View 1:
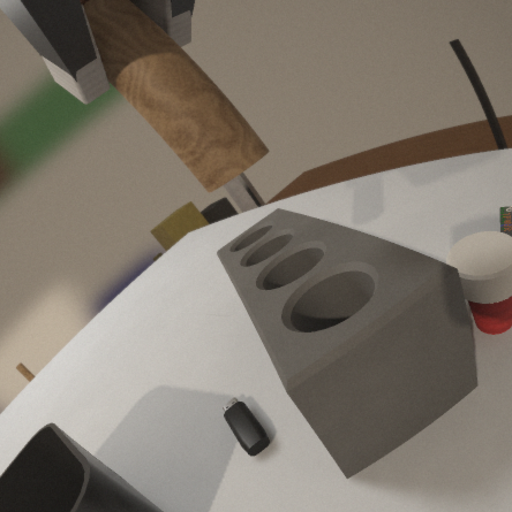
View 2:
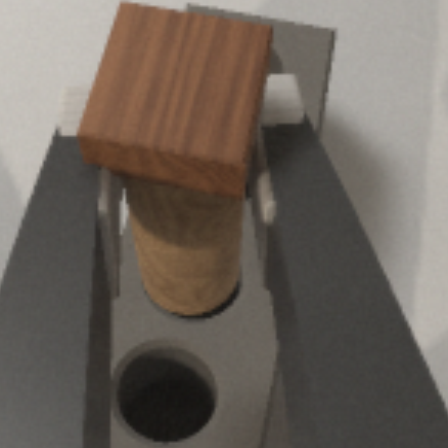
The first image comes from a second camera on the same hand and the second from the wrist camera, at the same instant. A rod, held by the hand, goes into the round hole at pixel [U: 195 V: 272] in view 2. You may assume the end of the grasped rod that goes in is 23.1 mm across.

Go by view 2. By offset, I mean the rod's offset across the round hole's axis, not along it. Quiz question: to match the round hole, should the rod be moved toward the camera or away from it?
Away from it
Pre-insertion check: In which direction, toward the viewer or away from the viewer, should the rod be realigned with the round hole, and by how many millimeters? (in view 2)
Away from the viewer, 14 mm
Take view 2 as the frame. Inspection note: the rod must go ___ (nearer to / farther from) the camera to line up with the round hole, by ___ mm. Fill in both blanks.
Farther from, 14 mm
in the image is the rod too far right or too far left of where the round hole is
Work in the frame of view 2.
too far left
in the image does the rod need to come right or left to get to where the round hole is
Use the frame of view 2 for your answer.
right
